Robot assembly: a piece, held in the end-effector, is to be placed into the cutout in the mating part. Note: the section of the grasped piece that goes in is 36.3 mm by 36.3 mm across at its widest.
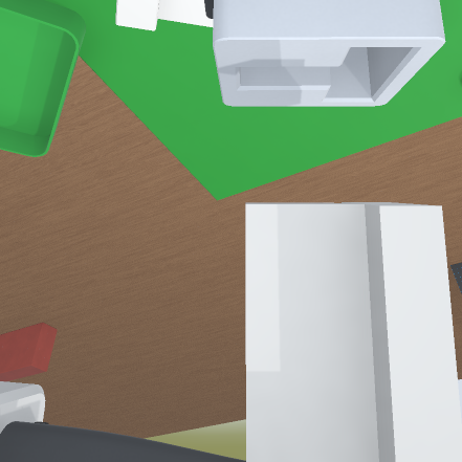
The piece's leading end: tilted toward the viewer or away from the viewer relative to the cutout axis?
toward
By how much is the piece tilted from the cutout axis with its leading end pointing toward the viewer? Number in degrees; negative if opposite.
6
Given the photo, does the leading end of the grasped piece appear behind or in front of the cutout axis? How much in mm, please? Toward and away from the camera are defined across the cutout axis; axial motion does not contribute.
6.3 mm in front
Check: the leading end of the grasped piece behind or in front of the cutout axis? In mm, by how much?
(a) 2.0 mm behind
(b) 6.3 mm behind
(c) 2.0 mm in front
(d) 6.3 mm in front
d
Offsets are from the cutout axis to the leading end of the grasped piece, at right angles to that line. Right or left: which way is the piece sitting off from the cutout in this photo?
right
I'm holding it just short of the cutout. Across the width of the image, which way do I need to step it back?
To the left.
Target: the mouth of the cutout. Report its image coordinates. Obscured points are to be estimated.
(314, 79)
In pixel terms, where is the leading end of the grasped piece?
(327, 203)
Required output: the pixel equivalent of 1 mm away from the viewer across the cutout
1.3
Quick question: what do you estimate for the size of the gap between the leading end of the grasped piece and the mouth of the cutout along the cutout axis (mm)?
31.8
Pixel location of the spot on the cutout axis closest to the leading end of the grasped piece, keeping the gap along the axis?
(321, 206)
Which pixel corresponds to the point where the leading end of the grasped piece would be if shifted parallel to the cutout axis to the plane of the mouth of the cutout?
(319, 70)
